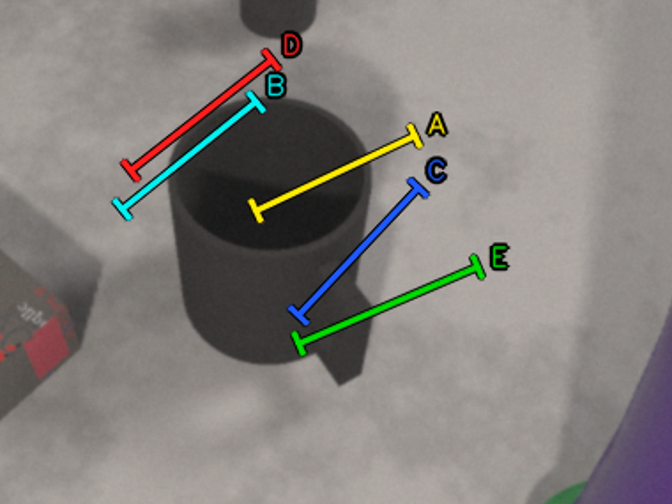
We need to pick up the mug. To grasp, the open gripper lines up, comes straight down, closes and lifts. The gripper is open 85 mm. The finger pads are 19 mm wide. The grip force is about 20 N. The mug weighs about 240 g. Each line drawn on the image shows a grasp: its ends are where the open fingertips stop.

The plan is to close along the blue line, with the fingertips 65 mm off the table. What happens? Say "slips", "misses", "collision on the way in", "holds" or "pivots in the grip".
holds
